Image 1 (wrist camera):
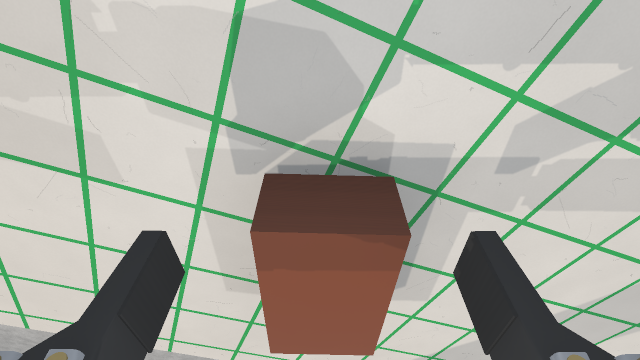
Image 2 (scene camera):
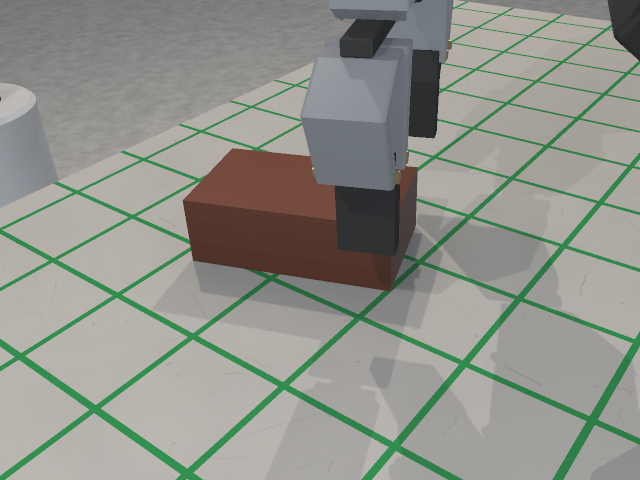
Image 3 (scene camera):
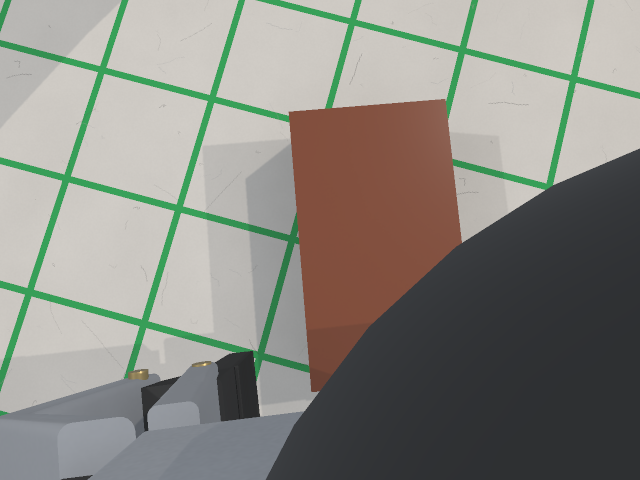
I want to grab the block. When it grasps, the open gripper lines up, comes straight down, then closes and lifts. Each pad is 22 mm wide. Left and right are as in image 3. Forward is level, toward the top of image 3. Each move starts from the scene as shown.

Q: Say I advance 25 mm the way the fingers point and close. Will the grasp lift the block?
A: Yes.

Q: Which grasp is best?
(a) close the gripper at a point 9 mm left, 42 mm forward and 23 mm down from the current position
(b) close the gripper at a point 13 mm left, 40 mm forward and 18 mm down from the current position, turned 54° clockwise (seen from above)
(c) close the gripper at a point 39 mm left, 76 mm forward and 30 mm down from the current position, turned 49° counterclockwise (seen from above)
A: (a)

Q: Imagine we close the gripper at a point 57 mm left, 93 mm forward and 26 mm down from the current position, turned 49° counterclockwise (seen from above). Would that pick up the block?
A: No.
